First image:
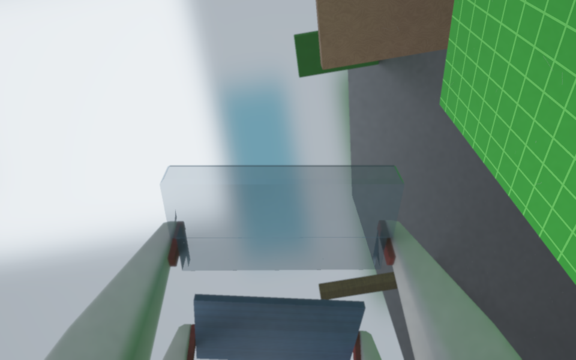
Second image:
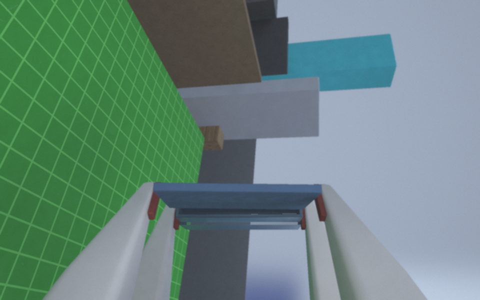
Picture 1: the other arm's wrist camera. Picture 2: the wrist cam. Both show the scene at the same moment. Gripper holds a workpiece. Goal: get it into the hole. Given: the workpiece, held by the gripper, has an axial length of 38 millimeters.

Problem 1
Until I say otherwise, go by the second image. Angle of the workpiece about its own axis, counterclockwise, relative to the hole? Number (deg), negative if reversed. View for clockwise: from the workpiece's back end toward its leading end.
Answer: 0.0
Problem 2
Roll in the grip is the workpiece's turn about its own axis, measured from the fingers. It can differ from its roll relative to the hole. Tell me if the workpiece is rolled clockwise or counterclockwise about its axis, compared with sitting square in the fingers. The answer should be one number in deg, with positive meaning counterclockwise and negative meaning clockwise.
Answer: 0.0
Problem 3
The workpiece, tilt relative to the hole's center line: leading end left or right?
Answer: Left
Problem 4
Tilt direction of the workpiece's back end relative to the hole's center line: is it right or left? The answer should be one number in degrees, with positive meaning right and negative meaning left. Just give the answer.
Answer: 4.5
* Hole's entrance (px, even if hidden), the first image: (282, 263)
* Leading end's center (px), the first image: (280, 300)
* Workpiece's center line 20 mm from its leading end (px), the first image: (276, 332)
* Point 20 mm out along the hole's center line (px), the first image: (281, 299)
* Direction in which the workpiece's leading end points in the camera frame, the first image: [0.09, -0.84, -0.53]
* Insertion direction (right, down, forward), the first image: [0.01, -0.84, -0.55]
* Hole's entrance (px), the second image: (238, 210)
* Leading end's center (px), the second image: (236, 205)
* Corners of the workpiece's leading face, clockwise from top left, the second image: (170, 201), (302, 203), (303, 209), (169, 208)
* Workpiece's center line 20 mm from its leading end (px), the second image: (237, 197)
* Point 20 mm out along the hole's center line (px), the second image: (235, 202)
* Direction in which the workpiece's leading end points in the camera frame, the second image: [-0.02, 0.35, 0.94]
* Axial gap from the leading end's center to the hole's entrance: 19.4 mm
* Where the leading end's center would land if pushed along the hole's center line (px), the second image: (238, 212)
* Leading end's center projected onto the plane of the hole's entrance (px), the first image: (281, 265)
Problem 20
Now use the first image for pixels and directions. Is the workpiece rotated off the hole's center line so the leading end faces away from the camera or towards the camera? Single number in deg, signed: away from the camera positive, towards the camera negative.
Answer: 1.1
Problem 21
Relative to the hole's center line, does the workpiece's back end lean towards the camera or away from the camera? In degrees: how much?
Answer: 1.1° towards
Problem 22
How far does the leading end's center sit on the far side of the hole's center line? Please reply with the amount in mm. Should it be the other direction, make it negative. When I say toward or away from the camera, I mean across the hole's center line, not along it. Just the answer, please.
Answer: -1.2
